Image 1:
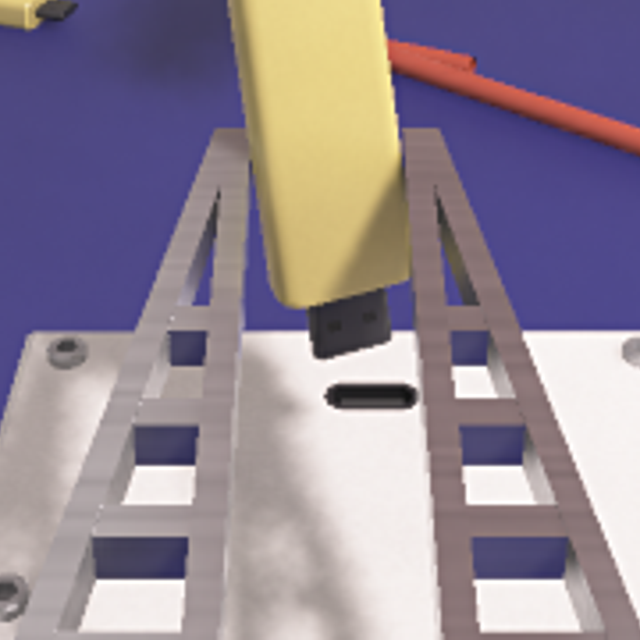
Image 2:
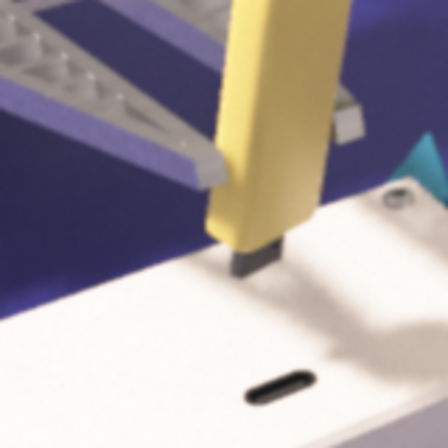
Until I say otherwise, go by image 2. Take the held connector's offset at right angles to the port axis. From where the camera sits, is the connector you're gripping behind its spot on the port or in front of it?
Behind
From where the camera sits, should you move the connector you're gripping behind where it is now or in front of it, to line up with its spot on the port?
In front
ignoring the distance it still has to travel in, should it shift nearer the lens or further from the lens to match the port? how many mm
nearer the lens, 9.1 mm
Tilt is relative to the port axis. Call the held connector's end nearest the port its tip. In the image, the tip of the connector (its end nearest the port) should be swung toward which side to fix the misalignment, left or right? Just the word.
right
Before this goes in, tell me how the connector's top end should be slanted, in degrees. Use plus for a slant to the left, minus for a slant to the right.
+11°
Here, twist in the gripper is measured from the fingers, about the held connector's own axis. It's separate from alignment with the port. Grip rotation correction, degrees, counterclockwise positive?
-15°
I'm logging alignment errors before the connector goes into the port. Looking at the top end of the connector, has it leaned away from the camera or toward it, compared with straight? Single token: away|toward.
toward
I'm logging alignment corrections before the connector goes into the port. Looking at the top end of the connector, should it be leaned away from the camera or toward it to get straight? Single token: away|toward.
away
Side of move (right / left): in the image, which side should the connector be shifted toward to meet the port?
Right
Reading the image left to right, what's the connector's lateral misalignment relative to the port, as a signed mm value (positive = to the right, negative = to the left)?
-1.6 mm
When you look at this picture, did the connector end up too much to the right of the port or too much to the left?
left
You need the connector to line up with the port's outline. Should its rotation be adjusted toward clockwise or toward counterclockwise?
It should be adjusted toward clockwise.
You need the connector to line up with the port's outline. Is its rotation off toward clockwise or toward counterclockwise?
It's off toward counterclockwise.
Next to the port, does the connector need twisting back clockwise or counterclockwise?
clockwise
